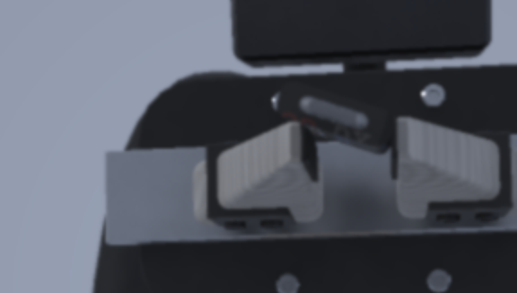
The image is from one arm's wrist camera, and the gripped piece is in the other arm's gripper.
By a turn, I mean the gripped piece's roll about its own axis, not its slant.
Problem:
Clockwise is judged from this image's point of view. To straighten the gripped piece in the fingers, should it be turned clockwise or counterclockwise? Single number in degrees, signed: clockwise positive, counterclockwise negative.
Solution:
-20
